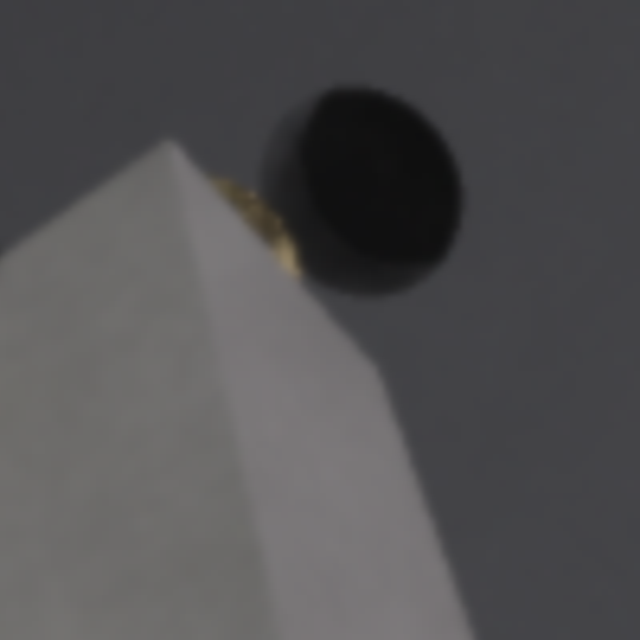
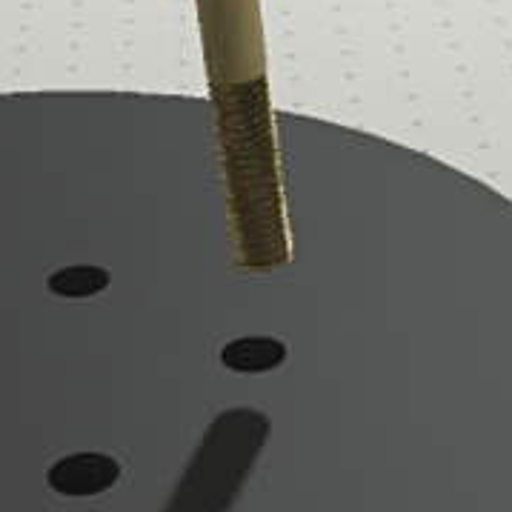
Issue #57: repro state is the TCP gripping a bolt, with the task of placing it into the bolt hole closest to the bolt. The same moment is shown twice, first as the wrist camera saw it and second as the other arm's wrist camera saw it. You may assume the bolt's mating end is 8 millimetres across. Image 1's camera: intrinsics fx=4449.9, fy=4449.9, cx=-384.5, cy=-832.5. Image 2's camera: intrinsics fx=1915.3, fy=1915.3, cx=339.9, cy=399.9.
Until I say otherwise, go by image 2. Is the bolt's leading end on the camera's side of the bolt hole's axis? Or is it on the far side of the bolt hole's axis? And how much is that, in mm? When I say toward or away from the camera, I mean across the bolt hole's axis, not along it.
Camera's side, 0.9 mm

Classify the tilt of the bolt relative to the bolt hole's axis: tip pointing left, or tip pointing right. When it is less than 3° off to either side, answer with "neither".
Right

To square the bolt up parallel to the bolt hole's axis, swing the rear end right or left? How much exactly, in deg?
Right, 4°

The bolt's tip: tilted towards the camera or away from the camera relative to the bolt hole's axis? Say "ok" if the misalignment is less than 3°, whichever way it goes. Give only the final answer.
ok
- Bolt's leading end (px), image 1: (205, 269)
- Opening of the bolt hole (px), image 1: (360, 191)
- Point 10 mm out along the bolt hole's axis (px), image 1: (296, 235)
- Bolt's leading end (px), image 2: (262, 257)
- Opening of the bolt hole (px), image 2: (253, 354)
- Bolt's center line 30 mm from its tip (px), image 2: (233, 45)
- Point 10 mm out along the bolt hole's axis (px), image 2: (249, 291)
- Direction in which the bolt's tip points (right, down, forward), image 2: [0.10, 0.82, 0.56]
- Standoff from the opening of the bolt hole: 15.6 mm
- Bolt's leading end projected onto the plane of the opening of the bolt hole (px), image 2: (268, 357)
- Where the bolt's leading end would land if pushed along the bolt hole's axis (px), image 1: (310, 199)
